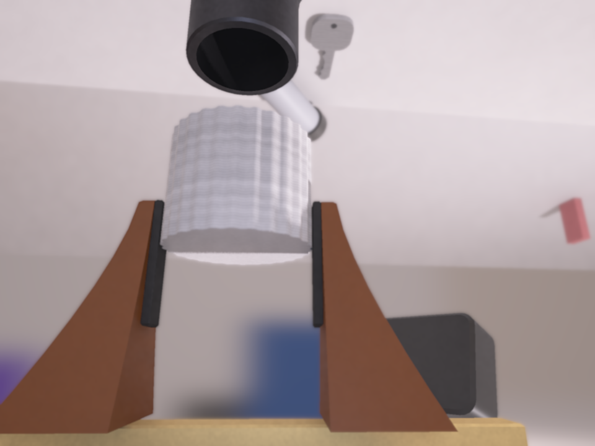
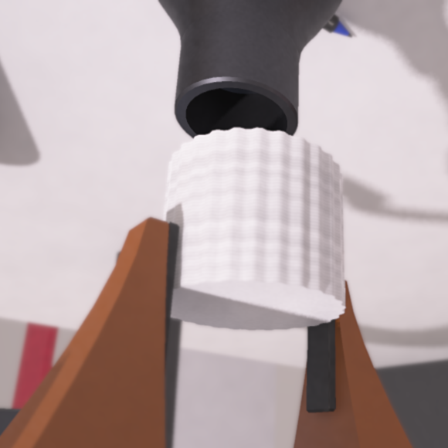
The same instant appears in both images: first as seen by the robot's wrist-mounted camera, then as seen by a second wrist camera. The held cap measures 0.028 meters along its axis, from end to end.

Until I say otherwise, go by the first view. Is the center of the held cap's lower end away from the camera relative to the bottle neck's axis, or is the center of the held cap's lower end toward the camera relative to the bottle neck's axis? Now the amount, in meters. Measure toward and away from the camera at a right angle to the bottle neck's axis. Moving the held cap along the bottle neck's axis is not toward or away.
away, 0.008 m
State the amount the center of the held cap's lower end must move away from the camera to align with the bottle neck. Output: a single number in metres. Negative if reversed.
-0.008
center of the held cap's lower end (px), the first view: [243, 145]
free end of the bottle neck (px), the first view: [243, 63]
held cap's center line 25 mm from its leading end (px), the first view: [238, 238]
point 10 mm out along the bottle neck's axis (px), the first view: [241, 96]
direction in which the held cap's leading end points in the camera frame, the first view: [0.00, -0.95, 0.31]
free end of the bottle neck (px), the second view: [237, 121]
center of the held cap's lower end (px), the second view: [257, 179]
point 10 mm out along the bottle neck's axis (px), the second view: [235, 159]
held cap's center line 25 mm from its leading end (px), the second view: [252, 295]
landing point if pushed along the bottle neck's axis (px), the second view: [260, 104]
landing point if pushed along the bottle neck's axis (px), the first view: [245, 84]
